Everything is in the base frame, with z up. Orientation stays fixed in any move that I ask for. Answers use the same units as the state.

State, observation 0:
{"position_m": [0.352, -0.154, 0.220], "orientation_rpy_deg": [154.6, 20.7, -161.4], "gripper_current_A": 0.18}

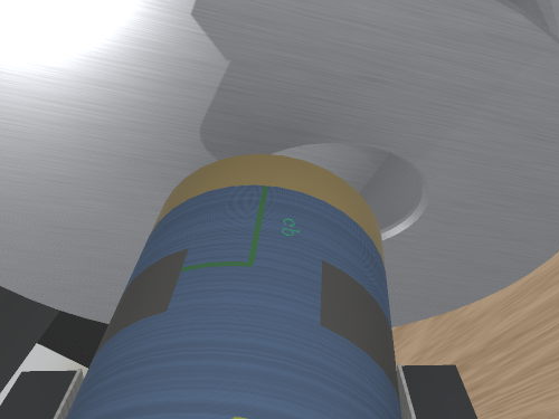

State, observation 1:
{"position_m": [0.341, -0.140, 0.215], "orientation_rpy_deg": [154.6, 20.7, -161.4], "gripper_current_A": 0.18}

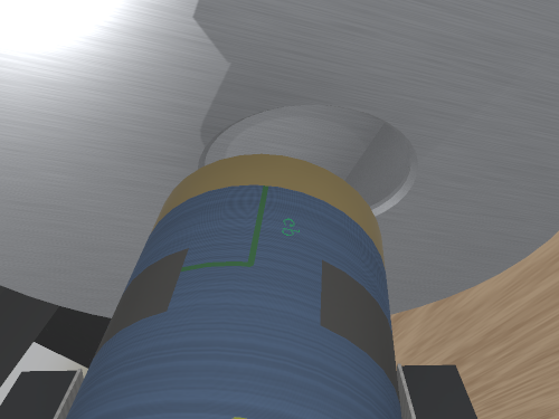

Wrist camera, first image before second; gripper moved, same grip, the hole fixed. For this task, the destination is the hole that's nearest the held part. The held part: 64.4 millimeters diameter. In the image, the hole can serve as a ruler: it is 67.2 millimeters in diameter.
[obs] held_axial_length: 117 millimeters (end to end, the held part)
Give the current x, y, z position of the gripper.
[0.341, -0.140, 0.215]
